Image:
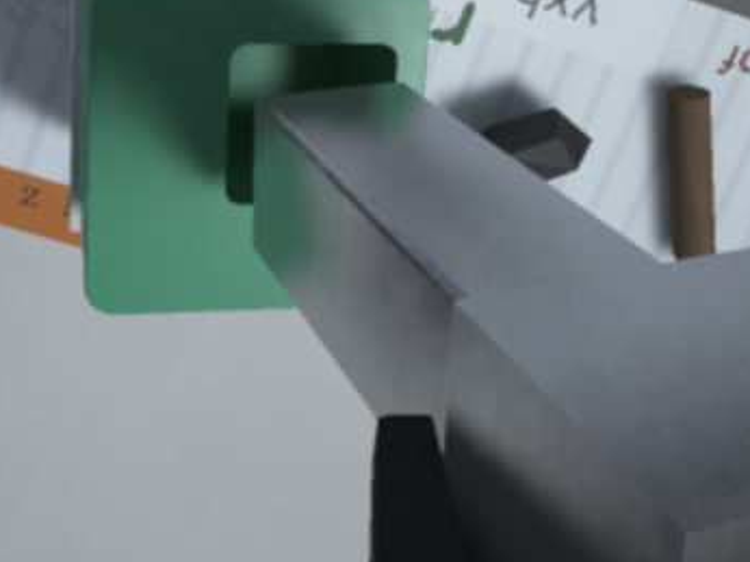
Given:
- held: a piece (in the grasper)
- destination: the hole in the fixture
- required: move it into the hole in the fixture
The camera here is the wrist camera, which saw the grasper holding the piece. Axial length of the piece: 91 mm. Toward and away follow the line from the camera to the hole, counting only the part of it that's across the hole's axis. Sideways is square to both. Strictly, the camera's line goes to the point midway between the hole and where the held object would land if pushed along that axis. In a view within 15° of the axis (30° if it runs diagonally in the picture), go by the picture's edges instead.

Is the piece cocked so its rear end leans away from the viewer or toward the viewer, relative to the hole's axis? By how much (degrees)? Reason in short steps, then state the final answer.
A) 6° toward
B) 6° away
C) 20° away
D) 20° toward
Leading end at [330, 166]
50 mm back along its center line: [520, 353]
If it were straight, that would be at [448, 358]
The difference has a component of 38.5 px away from the viewer
At about 7.76 px/mm, that's 38.5 / 7.76 = 5.0 mm
Its rear end leans asin(5.0 / 50) = 6° that way, so its leading end points toward the viewer
Final answer: B
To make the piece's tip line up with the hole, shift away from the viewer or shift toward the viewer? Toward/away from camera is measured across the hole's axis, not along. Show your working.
Leading end at [330, 166], hole at [311, 125]
Gap along the axis ≈ 13.2 mm
Pushed straight in, it lands at [310, 133]
Its miss has a component of 7.0 px away from the viewer
Scale that way ≈ 5.44 px/mm
Offset = 7.0 / 5.44 = 1.3 mm
Final answer: Toward
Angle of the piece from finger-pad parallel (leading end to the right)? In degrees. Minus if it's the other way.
-17
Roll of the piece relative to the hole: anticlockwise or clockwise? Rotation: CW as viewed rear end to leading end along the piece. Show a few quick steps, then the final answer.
Across its leading end, its midline runs from [253, 176] to [404, 156]
Matched to the hole, that would run from [253, 174] to [404, 159]
So it's rolled about 2° anticlockwise
Final answer: Anticlockwise
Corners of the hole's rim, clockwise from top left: [231, 44], [399, 43], [387, 201], [224, 205]
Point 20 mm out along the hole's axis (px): [342, 175]
